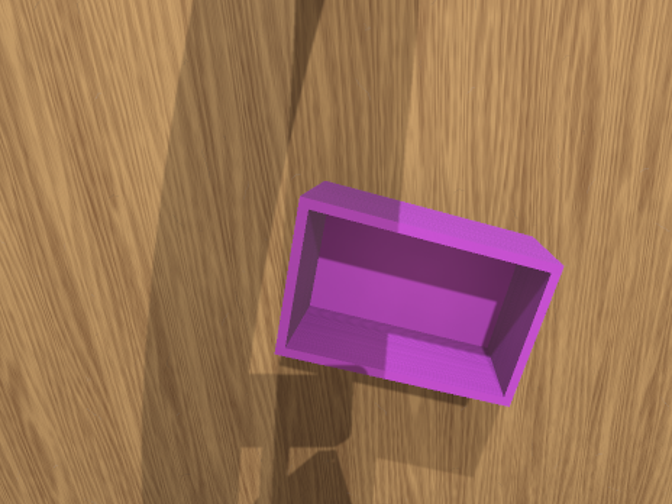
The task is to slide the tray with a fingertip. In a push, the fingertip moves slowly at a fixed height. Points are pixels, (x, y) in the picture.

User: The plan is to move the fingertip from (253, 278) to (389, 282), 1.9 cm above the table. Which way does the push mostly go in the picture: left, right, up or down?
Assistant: right

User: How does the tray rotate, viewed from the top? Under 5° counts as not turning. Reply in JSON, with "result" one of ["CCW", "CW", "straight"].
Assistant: {"result": "straight"}
